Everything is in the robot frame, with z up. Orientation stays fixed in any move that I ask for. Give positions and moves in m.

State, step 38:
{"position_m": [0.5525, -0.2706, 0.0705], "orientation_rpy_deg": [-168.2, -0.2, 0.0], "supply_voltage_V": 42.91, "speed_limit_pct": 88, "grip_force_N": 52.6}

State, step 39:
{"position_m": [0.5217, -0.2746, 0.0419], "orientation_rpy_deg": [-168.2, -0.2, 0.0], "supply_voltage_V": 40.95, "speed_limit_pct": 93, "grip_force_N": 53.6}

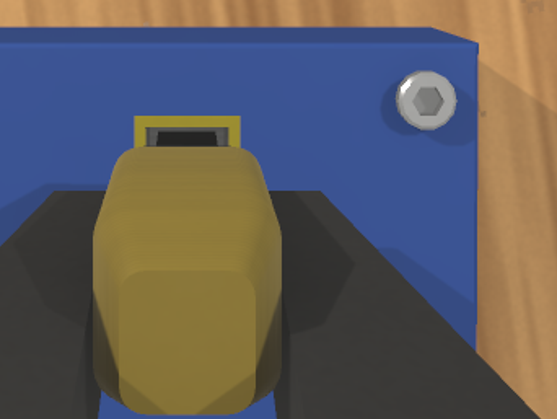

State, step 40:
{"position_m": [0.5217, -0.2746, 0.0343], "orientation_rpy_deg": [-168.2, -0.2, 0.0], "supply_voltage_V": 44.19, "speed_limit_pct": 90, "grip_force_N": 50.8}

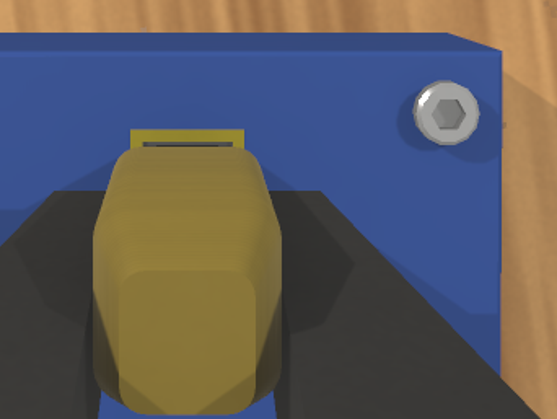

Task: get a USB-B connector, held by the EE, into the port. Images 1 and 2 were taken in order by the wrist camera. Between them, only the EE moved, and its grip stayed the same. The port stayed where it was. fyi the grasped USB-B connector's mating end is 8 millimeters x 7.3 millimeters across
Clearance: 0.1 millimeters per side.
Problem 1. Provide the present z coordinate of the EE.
0.0343 m
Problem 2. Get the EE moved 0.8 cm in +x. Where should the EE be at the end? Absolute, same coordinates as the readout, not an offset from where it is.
[0.5297, -0.2746, 0.0343]
